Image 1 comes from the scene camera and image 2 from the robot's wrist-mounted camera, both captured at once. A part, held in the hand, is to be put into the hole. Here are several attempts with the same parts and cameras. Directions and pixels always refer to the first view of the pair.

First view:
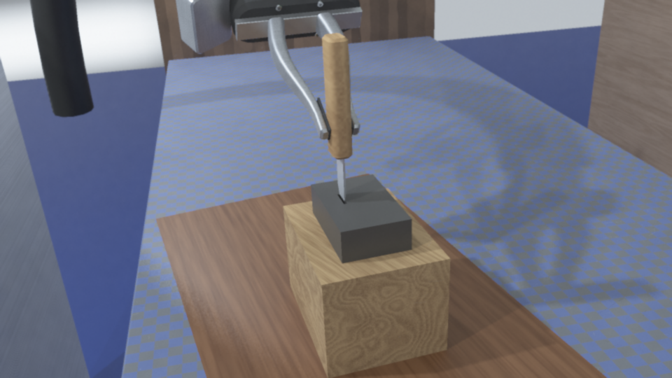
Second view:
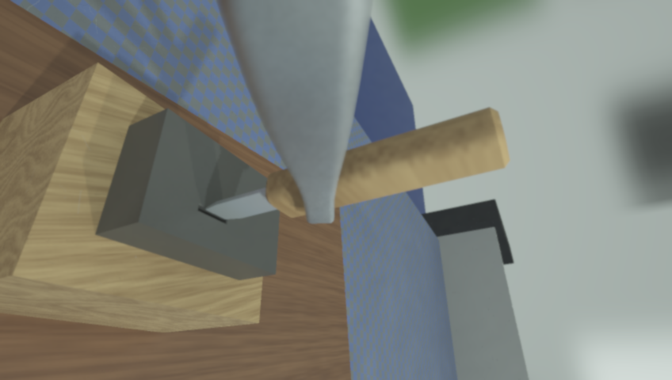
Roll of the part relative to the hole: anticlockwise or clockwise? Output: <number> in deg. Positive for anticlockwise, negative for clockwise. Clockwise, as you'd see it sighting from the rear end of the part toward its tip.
0
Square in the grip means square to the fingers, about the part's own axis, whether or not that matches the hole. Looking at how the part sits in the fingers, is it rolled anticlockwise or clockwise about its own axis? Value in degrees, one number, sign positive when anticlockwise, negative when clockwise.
0
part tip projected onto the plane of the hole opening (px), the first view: [342, 198]

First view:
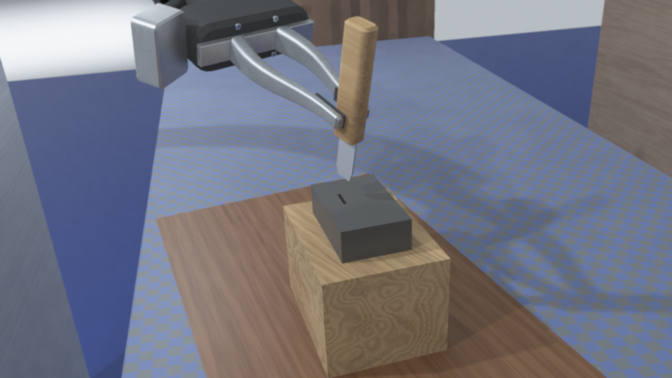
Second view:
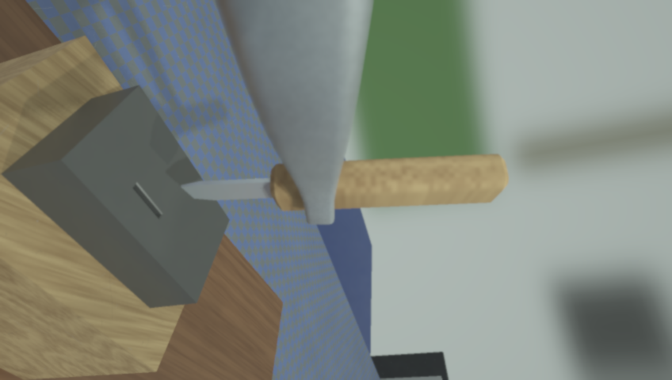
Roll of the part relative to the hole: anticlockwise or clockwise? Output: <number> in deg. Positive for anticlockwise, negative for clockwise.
27
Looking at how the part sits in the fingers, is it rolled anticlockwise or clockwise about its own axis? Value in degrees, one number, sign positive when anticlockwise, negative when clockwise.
6
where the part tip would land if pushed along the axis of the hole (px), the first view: [344, 198]
